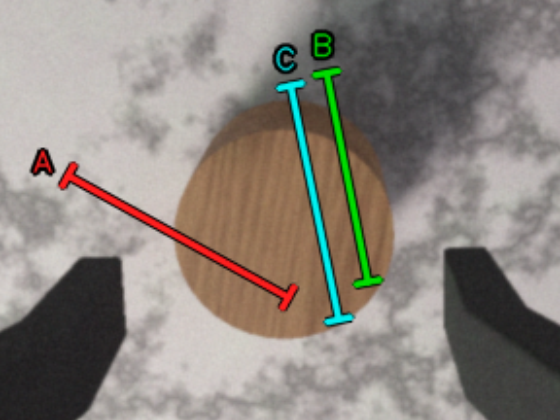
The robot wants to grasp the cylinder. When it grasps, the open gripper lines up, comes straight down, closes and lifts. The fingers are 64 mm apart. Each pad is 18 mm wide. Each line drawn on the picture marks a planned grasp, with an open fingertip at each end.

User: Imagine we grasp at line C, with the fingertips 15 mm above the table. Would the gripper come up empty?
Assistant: No.
